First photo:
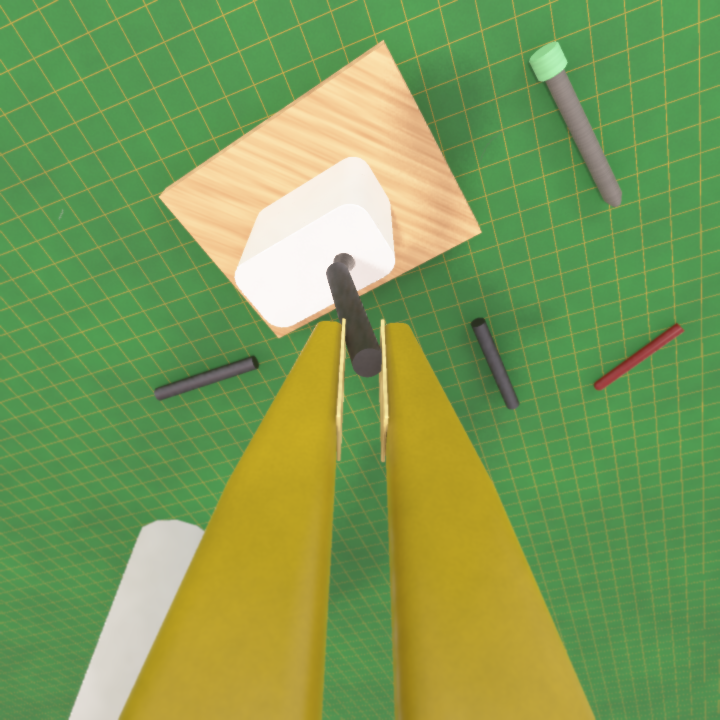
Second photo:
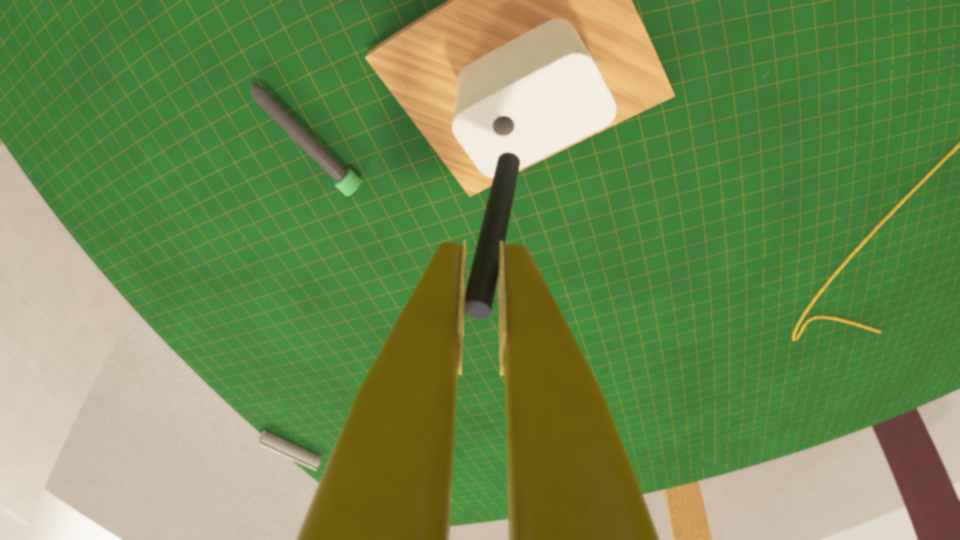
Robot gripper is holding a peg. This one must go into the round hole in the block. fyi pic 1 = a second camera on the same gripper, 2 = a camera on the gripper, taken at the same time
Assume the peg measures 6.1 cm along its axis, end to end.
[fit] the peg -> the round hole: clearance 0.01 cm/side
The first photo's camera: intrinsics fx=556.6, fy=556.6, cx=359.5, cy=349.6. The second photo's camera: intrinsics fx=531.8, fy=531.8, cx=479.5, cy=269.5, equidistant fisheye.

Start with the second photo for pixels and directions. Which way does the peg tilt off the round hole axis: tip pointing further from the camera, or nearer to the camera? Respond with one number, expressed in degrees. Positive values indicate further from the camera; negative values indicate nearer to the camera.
-8

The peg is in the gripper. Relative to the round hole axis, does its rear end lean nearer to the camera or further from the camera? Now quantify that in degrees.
8 degrees further

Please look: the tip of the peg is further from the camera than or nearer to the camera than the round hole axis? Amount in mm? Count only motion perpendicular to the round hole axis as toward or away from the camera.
5.2 mm further

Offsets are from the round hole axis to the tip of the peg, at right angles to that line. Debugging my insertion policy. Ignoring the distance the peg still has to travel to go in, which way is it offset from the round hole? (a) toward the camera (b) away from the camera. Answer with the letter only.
b

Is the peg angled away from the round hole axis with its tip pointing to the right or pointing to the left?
Right

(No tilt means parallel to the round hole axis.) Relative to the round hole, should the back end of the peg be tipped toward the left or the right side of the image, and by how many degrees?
Toward the right side, 10 degrees

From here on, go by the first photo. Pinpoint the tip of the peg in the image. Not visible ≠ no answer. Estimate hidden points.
(337, 273)

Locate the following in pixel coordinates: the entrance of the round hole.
(343, 263)

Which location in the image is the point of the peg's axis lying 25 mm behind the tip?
(347, 302)

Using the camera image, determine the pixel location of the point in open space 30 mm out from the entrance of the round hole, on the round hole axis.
(340, 308)

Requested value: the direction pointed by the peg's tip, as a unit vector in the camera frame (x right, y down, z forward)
[-0.15, -0.46, 0.88]

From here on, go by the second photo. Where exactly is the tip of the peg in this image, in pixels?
(508, 161)

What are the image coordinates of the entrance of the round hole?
(503, 126)

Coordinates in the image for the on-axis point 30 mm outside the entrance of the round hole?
(506, 168)

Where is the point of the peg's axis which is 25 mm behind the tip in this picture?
(497, 212)

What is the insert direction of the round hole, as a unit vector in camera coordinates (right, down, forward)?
[0.01, -0.65, 0.76]

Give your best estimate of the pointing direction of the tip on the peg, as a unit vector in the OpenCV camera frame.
[0.17, -0.75, 0.64]

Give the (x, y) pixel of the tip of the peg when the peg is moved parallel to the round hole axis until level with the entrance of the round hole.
(507, 138)

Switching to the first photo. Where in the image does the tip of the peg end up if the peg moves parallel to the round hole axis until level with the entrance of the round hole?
(339, 250)
